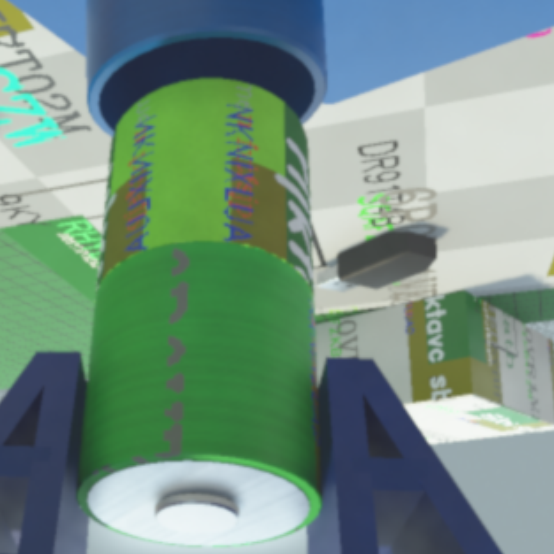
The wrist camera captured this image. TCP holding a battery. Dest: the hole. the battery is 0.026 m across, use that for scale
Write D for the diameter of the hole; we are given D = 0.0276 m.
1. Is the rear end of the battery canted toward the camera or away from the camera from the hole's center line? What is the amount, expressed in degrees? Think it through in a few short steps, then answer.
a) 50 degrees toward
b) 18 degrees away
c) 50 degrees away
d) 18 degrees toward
If it were straight, the battery would be seen about 63° from end-on
It's seen about 45° from end-on
Its rear end leans 63 - 45 = 18° toward the camera, so its tip points away from the camera
Answer: d
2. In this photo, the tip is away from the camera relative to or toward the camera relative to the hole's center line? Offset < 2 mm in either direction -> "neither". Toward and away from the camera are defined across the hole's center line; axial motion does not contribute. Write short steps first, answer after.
Tip at (208, 156), hole at (205, 102)
Gap along the axis ≈ 5.3 mm
Pushed straight in, it lands at (206, 119)
Its miss has a component of 16.5 px away from the camera
Scale that way ≈ 4.01 px/mm
Offset = 16.5 / 4.01 = 4.1 mm
Answer: away
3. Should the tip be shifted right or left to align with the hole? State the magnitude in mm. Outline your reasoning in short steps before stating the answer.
Tip at (208, 156), hole at (205, 102)
Gap along the axis ≈ 5.3 mm
Pushed straight in, it lands at (206, 119)
Its miss has a component of 0.7 px right
Scale that way ≈ 7.7 px/mm
Offset = 0.7 / 7.7 = 0.1 mm
Answer: 0.1 mm left
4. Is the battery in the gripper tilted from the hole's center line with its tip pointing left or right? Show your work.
Tip at (208, 156)
50 mm back along its center line: (197, 508)
If it were straight, that would be at (219, 537)
The difference has a component of 20.2 px left
At about 8.77 px/mm, that's 20.2 / 8.77 = 2.3 mm
Its rear end leans asin(2.3 / 50) = 3° that way, so its tip points right
Answer: right
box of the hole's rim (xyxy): [99, 37, 314, 154]
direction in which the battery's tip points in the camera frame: [0.07, -0.89, 0.45]
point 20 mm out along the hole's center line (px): (210, 251)
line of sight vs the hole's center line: 60 degrees
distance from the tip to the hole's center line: 4.1 mm
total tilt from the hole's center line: 18 degrees
